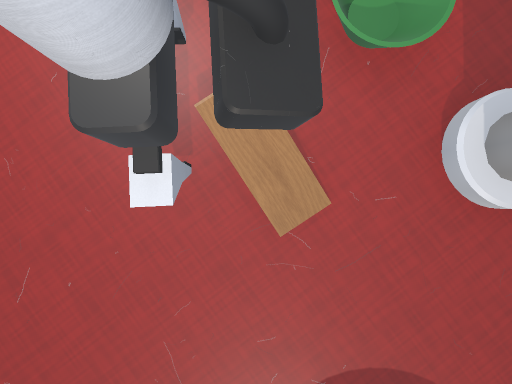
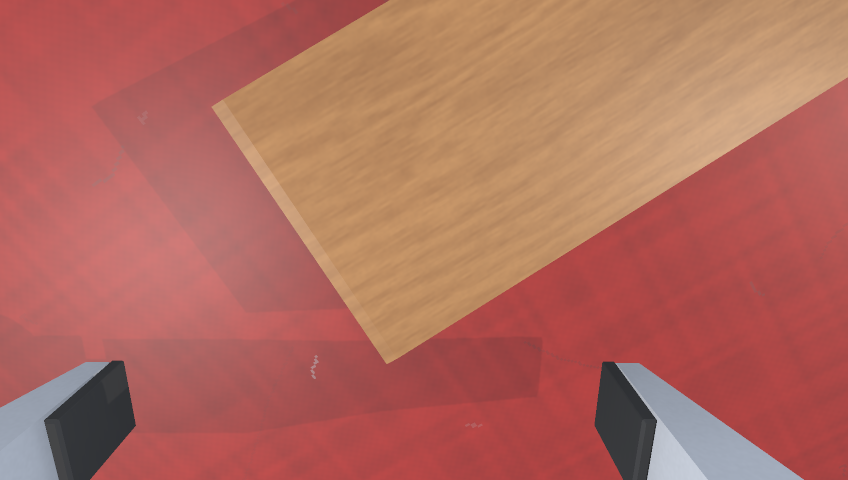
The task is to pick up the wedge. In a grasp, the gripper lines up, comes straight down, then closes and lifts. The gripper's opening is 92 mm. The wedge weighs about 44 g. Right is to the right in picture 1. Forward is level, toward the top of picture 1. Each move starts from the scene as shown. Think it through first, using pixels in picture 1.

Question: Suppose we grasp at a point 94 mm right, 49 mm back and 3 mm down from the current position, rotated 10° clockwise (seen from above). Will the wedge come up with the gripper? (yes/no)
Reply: Open fingertips: (295, 229) and (309, 110)
Their height above the table: 8 mm
Way in: clear.
The fingers overlap it by 4 mm from their tips.
They meet a corner or a slope.
That's too steep for friction to hold.
Answer: no

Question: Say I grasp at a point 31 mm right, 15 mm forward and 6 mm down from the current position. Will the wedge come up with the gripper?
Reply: Open fingertips: (219, 30) and (224, 146)
Their height above the table: 5 mm
Way in: a finger hits the wedge at (219, 144).
Answer: No.

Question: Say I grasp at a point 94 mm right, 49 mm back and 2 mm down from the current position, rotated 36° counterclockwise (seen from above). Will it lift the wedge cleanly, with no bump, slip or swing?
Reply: Open fingertips: (265, 121) and (340, 216)
Their height above the table: 9 mm
Way in: a finger hits the wedge at (267, 107).
Answer: No.
